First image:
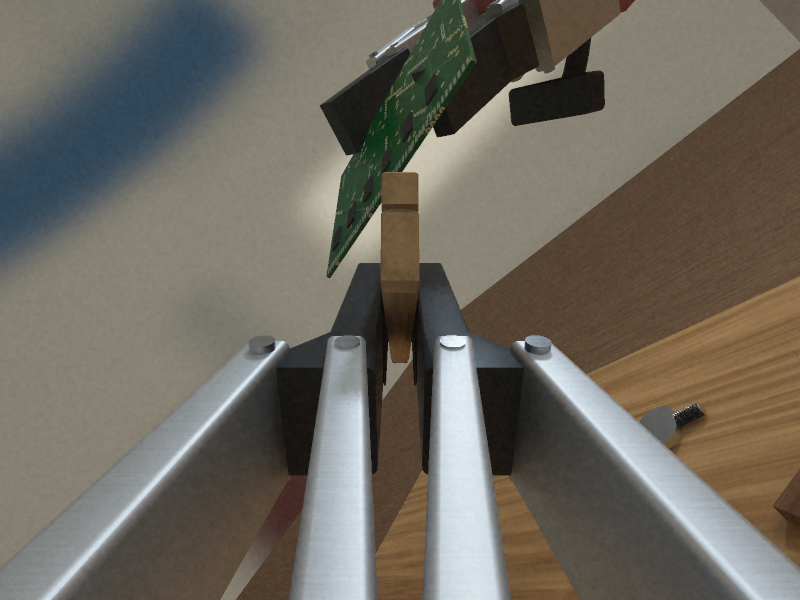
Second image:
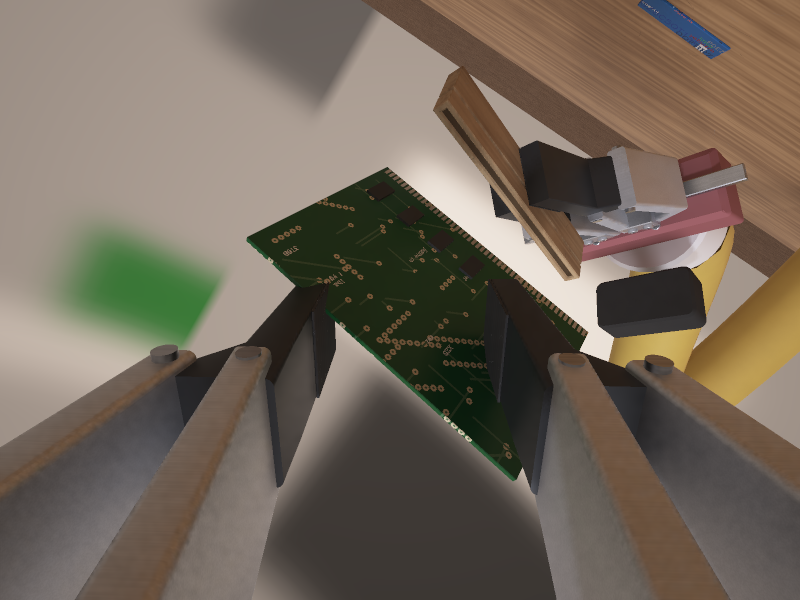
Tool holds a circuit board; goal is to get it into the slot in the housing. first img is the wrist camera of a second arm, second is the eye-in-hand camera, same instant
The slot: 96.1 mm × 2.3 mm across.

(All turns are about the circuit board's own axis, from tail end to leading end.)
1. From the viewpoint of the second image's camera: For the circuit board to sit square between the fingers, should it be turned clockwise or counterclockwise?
counterclockwise
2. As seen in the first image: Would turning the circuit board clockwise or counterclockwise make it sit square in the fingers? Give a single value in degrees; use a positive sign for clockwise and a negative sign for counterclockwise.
+27
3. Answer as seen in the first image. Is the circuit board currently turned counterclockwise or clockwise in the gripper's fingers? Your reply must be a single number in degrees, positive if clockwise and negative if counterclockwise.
-27
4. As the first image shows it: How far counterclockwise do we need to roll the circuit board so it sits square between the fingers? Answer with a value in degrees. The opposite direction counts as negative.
-27
